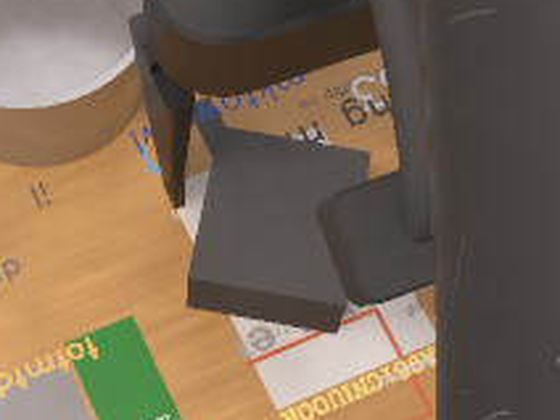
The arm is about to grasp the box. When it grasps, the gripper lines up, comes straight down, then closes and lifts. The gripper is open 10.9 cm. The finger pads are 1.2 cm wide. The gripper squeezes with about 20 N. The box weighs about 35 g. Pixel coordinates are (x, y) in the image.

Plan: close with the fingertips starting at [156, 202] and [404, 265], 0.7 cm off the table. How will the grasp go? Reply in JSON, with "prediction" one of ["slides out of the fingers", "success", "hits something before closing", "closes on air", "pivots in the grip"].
{"prediction": "success"}
